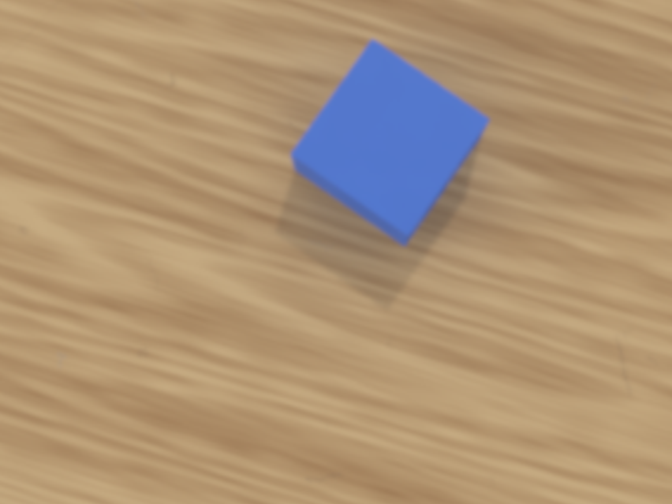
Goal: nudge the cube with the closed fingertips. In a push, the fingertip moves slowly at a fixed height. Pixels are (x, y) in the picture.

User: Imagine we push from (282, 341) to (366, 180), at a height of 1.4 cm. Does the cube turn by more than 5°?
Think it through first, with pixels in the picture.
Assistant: In the picture, it goes mostly up.
The center of mass is at (389, 145).
The push's line passes through the center of mass.
Pushing up, through the center of mass, slides it with almost no turn.
Answer: No
